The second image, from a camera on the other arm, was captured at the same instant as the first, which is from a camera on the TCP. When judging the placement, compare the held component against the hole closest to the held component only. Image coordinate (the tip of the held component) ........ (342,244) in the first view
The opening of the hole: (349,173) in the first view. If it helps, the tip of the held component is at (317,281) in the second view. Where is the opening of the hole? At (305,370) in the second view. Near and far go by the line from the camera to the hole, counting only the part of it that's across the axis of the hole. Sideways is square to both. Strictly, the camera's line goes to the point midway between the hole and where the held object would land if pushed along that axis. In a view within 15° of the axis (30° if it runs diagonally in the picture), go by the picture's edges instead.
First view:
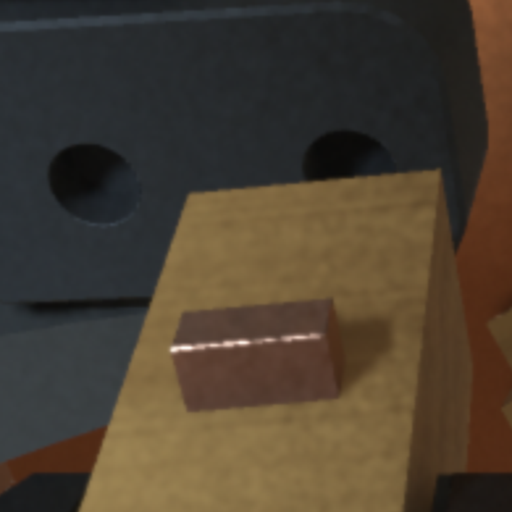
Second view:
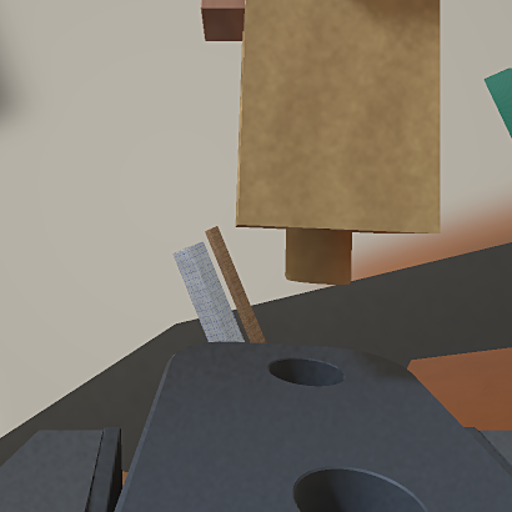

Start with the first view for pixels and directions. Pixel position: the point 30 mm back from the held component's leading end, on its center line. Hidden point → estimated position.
(298,476)
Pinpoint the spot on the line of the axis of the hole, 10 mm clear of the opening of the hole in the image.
(326,232)
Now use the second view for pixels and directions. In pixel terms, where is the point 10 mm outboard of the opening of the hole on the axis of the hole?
(307,282)
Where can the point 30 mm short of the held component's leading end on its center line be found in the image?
(322,28)
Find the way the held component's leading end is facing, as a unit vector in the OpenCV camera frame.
[-0.05, 1.00, -0.09]
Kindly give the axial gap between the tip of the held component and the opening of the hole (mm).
10 mm
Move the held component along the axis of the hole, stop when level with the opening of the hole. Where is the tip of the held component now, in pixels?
(315,367)
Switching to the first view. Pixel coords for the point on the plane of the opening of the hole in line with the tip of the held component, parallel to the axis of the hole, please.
(365,184)
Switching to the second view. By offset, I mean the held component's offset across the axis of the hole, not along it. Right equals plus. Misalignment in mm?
1 mm
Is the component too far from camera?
Yes
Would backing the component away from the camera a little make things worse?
Yes
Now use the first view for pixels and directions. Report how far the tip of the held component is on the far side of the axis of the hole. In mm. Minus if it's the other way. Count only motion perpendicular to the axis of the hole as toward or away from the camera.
1
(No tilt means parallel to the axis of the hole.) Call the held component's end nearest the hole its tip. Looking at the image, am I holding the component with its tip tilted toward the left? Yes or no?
Yes
